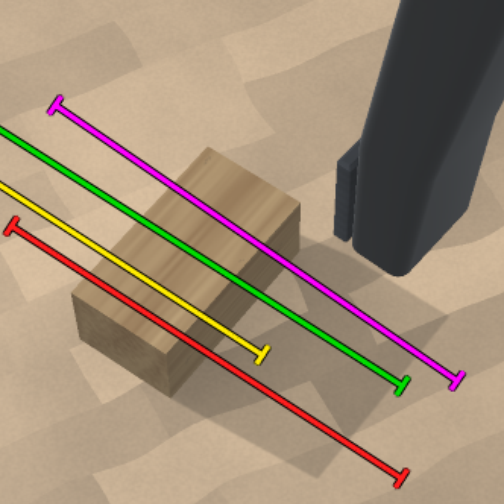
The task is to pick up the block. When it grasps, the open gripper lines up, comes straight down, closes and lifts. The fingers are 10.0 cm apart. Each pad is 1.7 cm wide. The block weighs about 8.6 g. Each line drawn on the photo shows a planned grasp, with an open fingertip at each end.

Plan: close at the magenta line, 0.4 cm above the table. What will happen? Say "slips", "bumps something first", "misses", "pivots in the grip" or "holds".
holds
